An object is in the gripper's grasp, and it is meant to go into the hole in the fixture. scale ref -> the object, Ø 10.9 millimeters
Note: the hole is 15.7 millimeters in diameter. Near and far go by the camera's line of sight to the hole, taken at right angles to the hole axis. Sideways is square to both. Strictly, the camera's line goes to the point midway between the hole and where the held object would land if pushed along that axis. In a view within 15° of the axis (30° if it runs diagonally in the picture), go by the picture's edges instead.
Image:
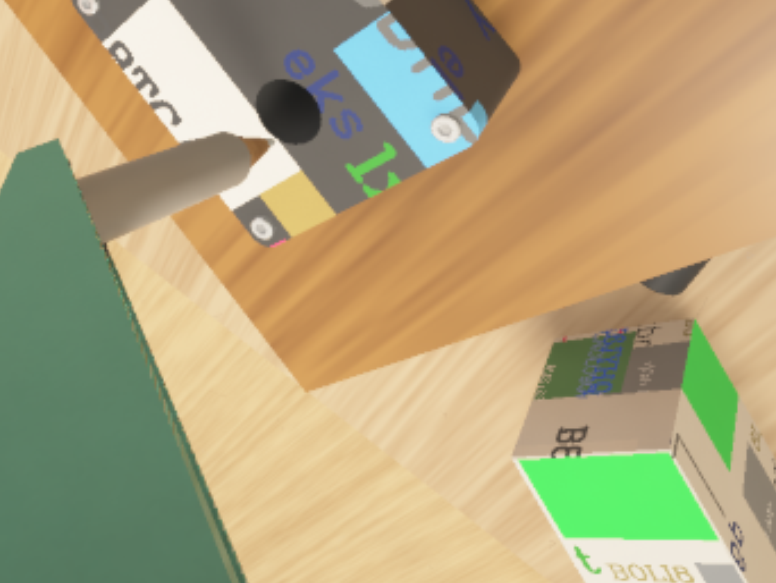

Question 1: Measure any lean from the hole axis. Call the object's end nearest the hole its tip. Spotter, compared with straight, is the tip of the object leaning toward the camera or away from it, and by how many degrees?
Away from the camera, 12°
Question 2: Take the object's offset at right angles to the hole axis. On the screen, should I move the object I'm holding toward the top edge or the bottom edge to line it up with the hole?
top
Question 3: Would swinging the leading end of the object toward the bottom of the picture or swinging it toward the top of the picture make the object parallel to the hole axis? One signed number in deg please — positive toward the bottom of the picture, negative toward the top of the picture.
-11
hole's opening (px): [287, 112]
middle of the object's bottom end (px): [273, 141]
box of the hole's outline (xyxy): [255, 79, 321, 144]
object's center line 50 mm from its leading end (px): [136, 193]
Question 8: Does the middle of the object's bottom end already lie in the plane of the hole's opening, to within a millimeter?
no
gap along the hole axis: 8.3 mm
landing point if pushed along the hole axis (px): [290, 124]
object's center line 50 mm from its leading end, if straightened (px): [141, 272]
